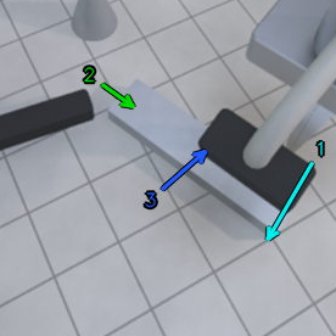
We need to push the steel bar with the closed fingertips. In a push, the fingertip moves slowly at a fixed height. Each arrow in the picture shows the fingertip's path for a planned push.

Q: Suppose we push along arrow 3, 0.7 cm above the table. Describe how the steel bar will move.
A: It slides along with almost no turn.
